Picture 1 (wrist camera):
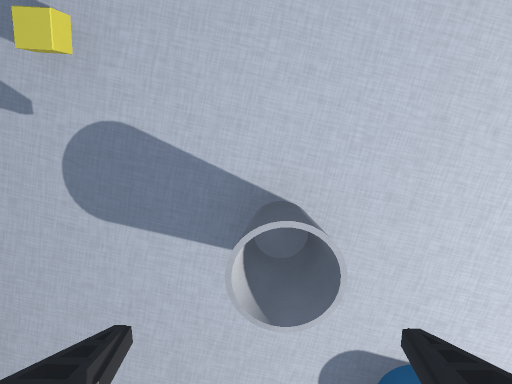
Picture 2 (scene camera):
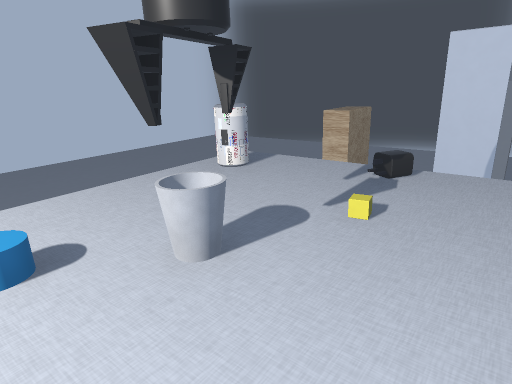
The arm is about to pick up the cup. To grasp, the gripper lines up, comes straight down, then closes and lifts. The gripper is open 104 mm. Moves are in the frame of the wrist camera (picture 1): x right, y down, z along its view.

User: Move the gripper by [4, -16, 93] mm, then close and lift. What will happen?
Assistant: It's held firmly, and lifts cleanly.

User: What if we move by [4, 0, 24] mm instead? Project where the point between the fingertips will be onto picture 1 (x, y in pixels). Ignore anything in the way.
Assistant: [273, 314]

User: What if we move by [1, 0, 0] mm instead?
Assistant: [267, 335]

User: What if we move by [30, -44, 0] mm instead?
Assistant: [343, 221]

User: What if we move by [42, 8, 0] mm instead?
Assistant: [374, 356]

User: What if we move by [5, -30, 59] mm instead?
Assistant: [272, 237]

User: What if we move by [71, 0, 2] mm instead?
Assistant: [445, 333]
